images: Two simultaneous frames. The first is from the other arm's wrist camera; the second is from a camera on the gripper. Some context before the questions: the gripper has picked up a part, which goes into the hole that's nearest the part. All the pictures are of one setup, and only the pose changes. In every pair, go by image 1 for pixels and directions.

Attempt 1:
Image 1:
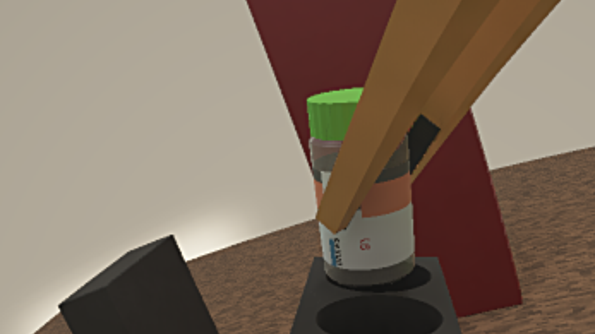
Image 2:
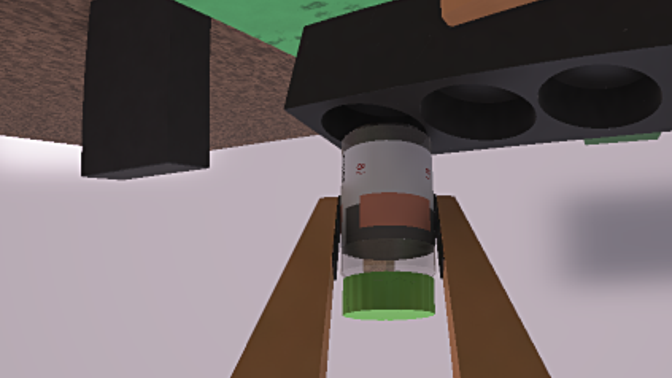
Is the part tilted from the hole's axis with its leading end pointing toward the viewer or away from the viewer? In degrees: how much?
Away, 7.1°

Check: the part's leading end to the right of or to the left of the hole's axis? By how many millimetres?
Left, 3.0 mm

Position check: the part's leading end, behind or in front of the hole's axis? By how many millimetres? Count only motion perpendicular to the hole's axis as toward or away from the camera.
In front, 4.2 mm

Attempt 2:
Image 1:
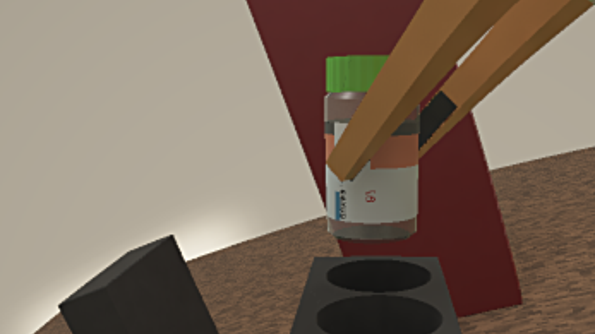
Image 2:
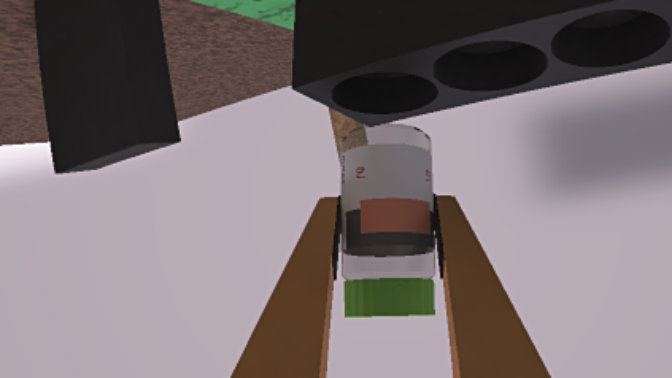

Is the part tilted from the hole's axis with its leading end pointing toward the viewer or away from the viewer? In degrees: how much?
Toward, 0.5°

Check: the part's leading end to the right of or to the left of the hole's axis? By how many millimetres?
Left, 2.5 mm

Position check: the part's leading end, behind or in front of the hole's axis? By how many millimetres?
Behind, 1.4 mm
